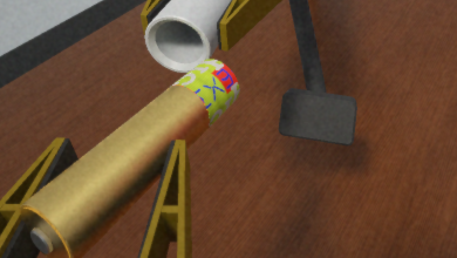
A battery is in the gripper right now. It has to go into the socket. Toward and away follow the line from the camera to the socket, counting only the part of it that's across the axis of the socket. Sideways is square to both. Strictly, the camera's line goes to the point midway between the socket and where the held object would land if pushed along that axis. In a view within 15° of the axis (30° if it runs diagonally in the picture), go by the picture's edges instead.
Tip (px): (218, 81)
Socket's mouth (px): (177, 45)
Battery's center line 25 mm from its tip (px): (169, 125)
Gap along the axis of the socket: 7.3 mm
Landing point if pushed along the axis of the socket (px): (225, 68)
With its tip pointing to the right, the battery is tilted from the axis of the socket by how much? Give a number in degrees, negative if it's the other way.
16
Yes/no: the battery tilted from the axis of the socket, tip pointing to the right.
Yes
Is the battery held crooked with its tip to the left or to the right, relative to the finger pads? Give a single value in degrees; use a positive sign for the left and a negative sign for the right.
-27
